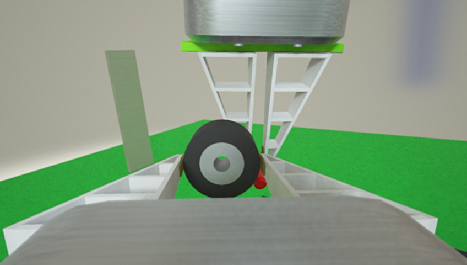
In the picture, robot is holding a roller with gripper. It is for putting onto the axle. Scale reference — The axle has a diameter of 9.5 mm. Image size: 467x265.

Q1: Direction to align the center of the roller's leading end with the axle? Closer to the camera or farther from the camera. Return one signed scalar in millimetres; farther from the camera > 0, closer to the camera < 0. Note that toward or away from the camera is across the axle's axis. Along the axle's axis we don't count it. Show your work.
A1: Leading end at (222, 152), axle at (260, 184)
Gap along the axis ≈ 1.9 mm
Pushed straight on, it lands at (222, 151)
Its miss has a component of 41.9 px closer to the camera
Scale that way ≈ 1.4 px/mm
Offset = 41.9 / 1.4 = 29.9 mm
Answer: +29.9

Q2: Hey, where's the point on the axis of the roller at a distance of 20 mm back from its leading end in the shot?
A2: (221, 163)

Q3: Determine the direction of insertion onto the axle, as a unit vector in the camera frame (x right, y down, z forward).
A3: [-0.05, -0.24, 0.97]

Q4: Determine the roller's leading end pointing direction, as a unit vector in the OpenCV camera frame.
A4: [0.00, -0.25, 0.97]
